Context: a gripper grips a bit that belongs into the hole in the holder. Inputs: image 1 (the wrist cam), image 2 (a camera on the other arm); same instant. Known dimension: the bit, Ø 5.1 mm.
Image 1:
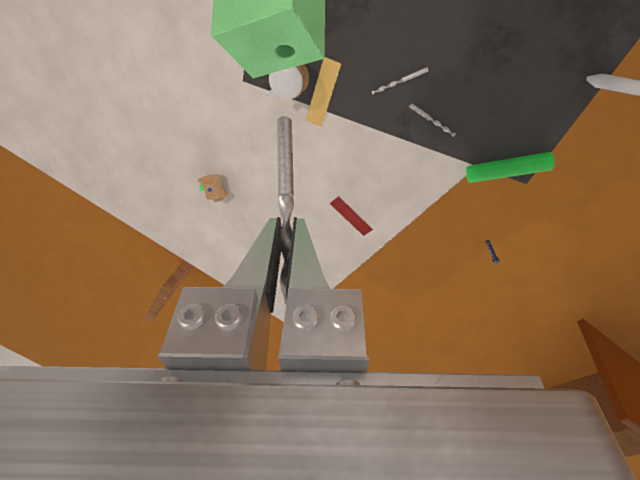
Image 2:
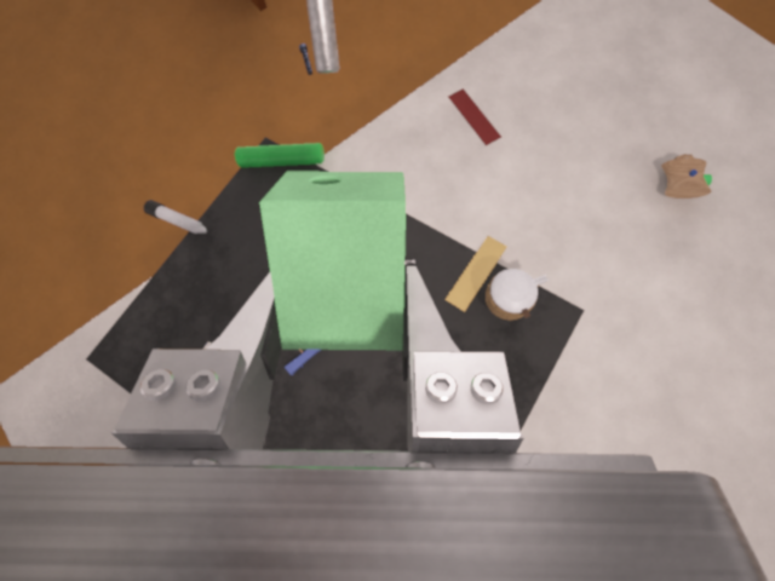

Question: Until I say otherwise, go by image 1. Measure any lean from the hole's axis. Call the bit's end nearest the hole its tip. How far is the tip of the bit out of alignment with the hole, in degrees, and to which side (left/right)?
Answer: 3 degrees, left
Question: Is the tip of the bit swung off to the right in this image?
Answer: No.
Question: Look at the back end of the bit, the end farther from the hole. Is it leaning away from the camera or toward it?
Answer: Toward it
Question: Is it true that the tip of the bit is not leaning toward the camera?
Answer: Yes
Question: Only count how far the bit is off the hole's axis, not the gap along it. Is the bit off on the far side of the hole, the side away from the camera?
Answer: Yes
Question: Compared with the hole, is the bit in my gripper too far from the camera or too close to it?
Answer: It's too far from the camera.
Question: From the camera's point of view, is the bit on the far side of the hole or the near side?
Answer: The far side
